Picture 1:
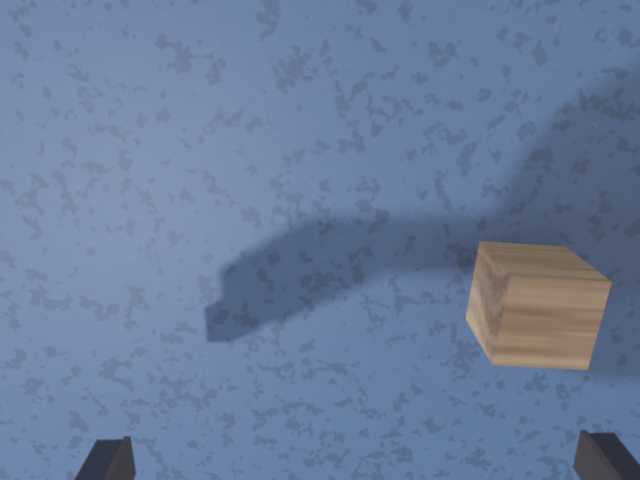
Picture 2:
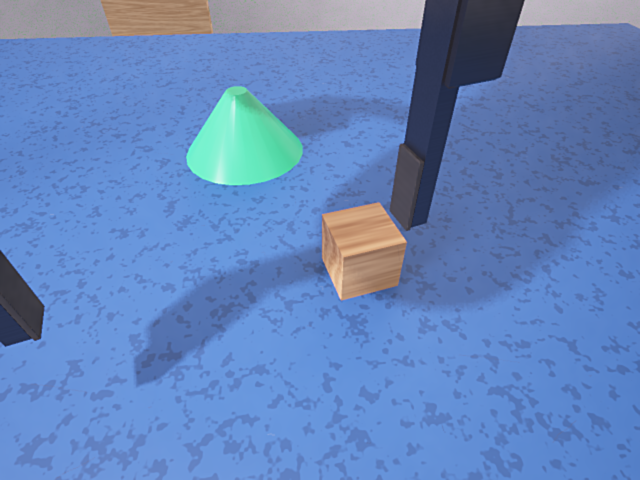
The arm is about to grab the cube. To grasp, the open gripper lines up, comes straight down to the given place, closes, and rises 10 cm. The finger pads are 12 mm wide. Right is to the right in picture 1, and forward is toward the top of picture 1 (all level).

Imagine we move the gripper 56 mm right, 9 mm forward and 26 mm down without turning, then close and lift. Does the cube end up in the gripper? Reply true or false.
true
